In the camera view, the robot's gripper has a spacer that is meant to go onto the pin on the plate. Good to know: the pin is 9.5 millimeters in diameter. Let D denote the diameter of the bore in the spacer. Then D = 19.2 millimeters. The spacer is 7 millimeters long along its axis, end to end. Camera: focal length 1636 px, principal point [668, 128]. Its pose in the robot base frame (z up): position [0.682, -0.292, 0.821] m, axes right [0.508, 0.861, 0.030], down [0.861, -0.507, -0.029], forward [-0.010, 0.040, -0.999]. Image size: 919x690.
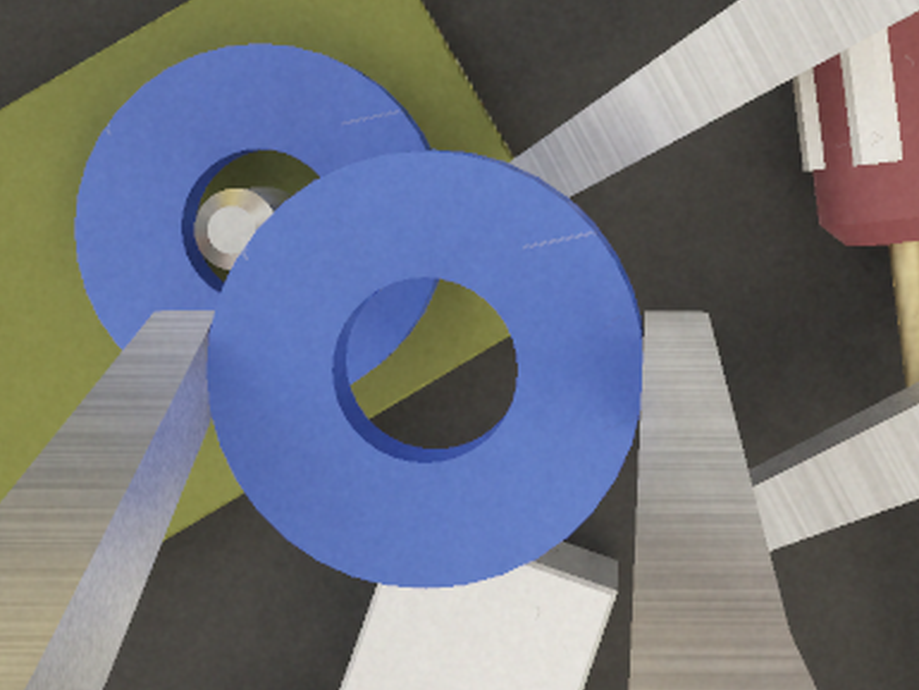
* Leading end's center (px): [435, 360]
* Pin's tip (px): [231, 229]
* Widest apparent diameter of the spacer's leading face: 420 px
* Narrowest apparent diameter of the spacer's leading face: 415 px
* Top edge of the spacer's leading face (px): [435, 150]
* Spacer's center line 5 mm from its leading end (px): [428, 367]
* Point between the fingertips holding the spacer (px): [435, 338]
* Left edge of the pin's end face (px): [207, 229]
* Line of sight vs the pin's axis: 13 deg
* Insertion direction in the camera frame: [-0.03, 0.03, 1.00]
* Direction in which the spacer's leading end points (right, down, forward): [0.01, -0.01, 1.00]
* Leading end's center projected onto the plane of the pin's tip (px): [447, 348]
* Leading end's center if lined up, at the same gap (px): [203, 233]
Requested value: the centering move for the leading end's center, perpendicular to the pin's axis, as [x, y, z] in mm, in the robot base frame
[-24.3, -14.4, 0.0]
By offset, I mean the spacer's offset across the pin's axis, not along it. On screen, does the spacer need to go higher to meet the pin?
Yes
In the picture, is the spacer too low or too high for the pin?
It's too low in the picture.
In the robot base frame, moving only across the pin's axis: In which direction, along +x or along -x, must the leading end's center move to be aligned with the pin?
-x
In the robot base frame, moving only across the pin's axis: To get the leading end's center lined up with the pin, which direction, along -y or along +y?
-y
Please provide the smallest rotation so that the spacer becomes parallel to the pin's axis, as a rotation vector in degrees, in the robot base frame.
[-3, -1, 0]
